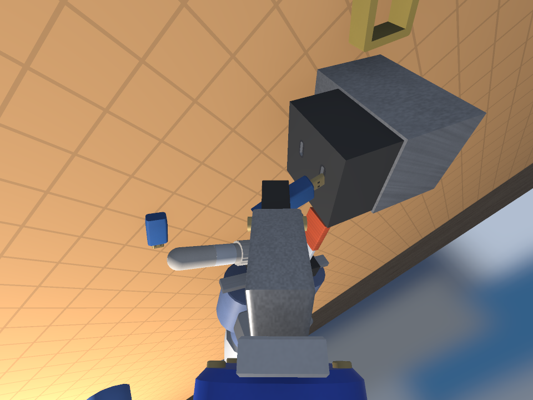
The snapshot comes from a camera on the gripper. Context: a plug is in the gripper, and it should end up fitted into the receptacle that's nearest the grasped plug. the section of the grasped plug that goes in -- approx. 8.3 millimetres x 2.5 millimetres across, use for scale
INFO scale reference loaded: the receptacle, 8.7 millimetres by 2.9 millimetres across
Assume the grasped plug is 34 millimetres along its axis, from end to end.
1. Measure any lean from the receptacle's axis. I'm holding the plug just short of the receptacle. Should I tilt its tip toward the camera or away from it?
Away from the camera.
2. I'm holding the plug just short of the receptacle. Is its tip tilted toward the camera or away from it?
Toward the camera.
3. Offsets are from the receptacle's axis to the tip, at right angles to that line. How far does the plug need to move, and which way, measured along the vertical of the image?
2 mm toward the top
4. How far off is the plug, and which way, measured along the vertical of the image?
2 mm toward the bottom
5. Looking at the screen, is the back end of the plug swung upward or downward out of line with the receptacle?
downward
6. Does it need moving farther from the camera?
Yes.
